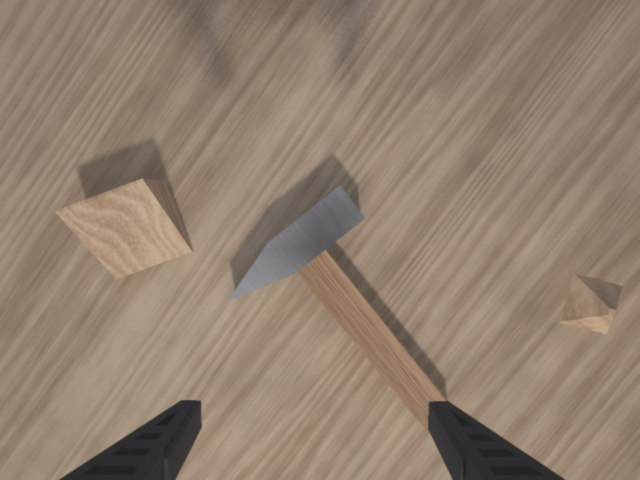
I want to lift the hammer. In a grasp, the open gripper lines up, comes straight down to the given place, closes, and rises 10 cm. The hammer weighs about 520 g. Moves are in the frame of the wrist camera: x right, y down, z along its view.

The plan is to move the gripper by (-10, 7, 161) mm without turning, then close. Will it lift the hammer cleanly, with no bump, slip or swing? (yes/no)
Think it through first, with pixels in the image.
Open fingertips: (256, 322) and (351, 322)
Their height above the table: 6 mm
Way in: a finger hits the hammer at (354, 323).
Answer: no
